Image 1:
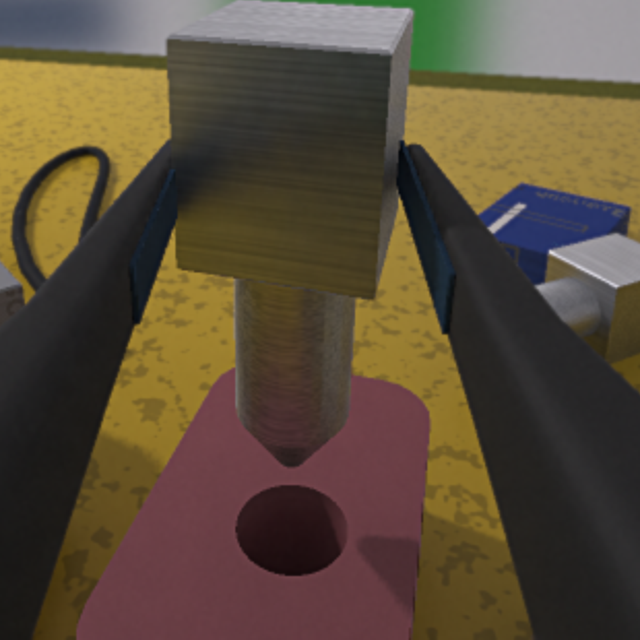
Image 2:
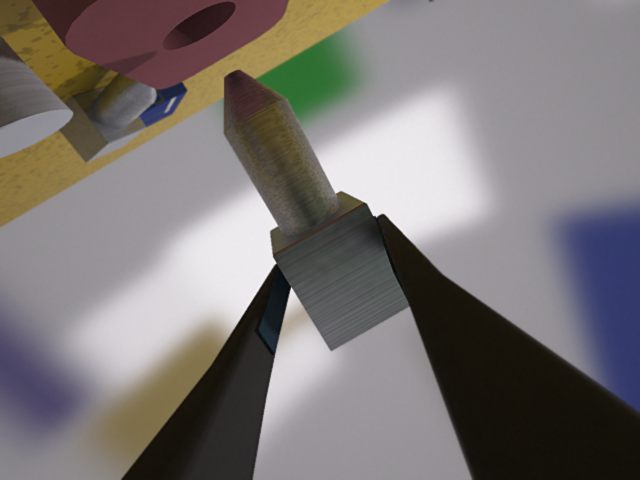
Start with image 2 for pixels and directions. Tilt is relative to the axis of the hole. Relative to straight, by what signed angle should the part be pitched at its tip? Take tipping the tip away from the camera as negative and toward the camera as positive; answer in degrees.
+4°
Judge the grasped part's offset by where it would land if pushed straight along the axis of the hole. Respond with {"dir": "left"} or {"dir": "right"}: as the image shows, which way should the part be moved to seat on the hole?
{"dir": "left"}
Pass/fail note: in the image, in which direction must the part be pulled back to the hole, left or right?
Left
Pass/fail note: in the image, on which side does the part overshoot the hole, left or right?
Right
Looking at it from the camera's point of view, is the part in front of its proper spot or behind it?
behind
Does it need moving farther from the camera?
No.
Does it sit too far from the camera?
Yes.
